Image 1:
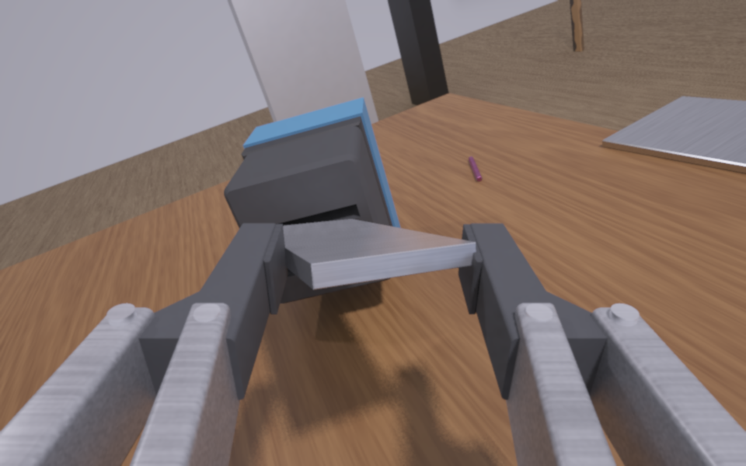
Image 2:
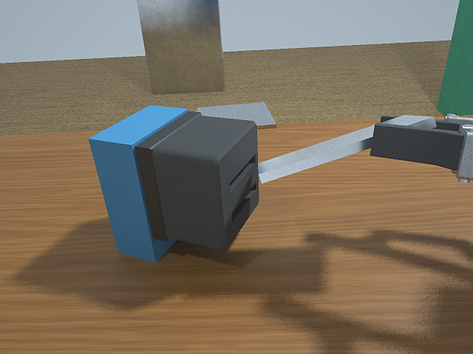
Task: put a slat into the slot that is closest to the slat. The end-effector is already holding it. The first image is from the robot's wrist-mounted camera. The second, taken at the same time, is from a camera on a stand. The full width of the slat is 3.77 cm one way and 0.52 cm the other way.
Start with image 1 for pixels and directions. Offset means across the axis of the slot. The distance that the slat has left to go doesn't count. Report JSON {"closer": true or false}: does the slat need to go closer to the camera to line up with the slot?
{"closer": false}
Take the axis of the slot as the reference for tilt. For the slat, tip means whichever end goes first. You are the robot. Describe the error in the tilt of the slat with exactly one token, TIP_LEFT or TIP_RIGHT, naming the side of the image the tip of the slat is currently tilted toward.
TIP_LEFT
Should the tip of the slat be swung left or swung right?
It should be swung right.
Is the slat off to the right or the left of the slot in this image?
The left
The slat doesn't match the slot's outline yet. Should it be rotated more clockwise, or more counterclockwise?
It should be rotated more counterclockwise.
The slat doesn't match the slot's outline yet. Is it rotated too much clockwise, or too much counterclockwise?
It's rotated too much clockwise.
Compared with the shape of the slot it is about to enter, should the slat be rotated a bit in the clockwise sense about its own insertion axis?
No
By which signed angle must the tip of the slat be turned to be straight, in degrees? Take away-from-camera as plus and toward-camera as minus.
-28°
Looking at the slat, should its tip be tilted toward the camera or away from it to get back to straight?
toward
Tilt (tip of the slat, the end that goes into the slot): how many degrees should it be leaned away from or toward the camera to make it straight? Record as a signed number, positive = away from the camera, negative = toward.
-28°
